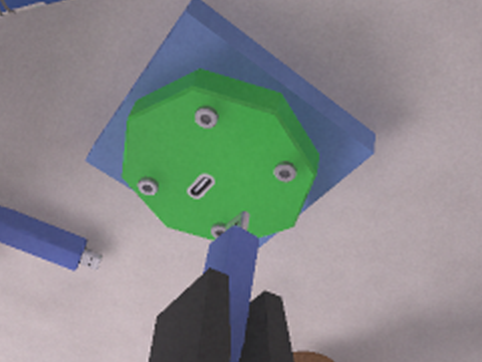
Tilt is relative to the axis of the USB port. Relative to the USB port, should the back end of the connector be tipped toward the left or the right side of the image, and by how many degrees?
Toward the left side, 3 degrees
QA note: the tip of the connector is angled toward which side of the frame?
Left
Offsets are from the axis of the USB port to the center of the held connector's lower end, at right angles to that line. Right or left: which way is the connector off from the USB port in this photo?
It's off to the right.
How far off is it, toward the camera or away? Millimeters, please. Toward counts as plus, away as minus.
+8.8 mm
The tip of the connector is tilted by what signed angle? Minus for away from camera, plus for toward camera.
+5°
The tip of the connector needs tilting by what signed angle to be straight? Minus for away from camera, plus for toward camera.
-5°
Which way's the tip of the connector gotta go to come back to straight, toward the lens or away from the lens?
Away
